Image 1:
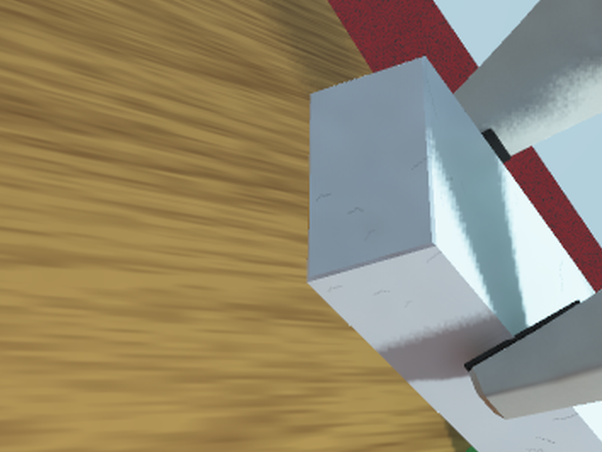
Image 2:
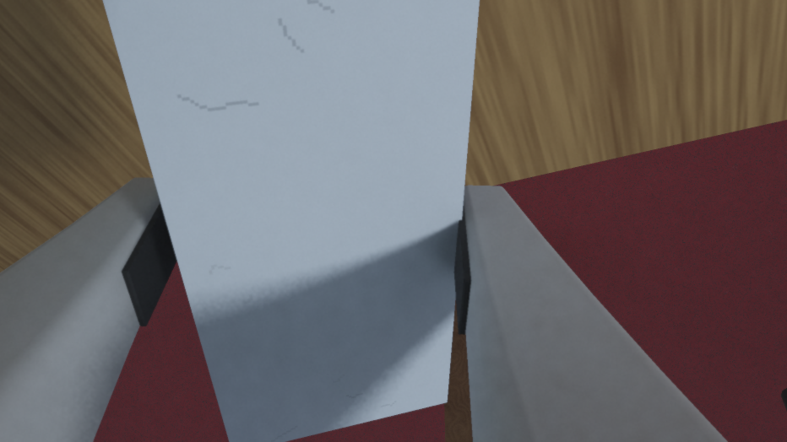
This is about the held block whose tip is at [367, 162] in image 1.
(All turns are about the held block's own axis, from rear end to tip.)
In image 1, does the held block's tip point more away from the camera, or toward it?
toward
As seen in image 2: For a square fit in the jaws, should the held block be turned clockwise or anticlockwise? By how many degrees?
clockwise, 17.2°
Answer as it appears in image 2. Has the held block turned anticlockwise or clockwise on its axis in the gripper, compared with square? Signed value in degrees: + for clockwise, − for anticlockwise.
-17.2
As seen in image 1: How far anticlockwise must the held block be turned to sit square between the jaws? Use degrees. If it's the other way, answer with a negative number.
17.2
